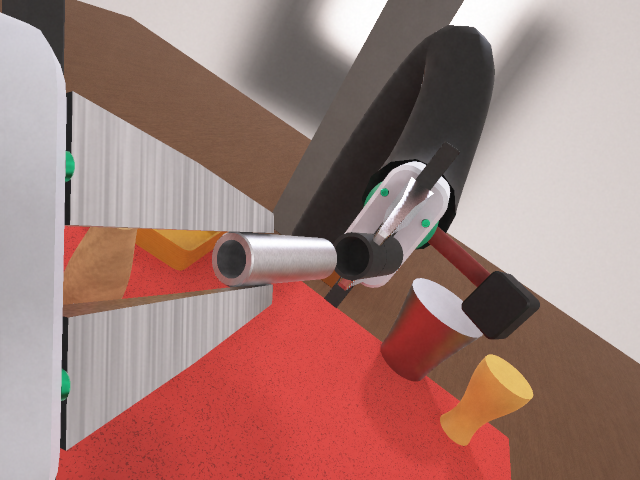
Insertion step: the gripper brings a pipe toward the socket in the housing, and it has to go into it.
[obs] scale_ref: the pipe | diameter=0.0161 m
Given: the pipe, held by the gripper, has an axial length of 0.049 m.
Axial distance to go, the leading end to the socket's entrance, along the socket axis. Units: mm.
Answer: 23.0 mm
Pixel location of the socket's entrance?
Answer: [351, 256]
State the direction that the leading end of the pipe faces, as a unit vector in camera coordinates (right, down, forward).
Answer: [0.51, 0.03, 0.86]
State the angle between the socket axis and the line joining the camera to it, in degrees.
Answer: 27 deg
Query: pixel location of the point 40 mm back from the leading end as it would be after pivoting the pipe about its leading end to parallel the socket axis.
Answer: [251, 261]
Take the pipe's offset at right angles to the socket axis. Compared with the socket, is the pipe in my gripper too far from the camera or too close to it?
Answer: It's too far from the camera.
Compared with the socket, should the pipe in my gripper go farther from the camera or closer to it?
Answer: It should go closer to the camera.
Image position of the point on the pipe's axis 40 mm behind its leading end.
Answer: [252, 259]
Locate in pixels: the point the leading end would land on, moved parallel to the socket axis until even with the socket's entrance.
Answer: [346, 257]
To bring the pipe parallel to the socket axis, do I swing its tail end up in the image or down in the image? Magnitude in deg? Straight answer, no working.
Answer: Down, 1 deg
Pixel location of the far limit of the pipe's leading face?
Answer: [301, 259]
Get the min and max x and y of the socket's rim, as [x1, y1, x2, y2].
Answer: [333, 236, 369, 275]
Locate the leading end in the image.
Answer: [318, 258]
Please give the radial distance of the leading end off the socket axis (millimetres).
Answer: 2.4 mm
